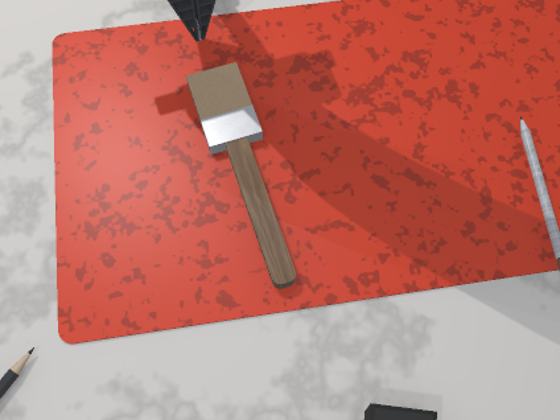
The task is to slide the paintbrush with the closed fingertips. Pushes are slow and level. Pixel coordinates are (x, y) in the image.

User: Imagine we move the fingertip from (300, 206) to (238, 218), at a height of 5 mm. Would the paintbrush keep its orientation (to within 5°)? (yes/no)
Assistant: no
